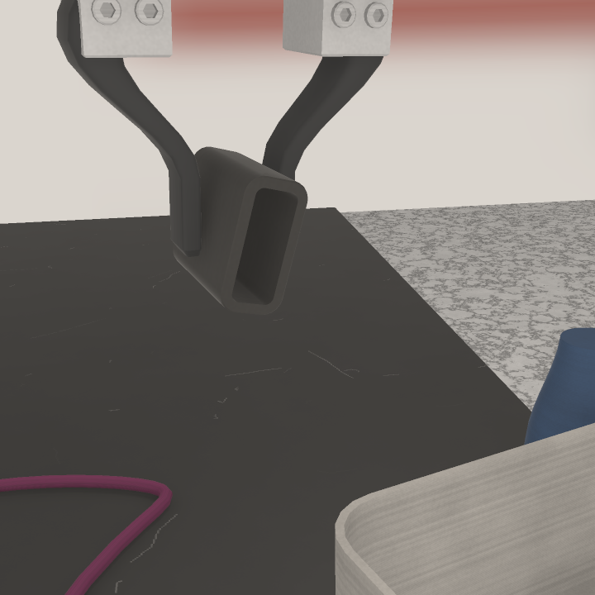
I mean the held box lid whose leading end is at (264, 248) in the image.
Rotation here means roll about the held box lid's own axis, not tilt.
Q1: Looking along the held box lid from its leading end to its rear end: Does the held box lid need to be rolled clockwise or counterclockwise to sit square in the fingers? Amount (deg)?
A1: counterclockwise, 14°

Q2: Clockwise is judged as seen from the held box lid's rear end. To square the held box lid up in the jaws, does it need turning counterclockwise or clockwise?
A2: clockwise

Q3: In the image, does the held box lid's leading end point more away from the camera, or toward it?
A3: toward

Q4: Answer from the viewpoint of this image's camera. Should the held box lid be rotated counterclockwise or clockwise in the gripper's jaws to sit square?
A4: counterclockwise

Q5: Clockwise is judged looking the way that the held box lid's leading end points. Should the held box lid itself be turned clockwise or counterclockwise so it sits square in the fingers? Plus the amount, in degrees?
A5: clockwise, 14°
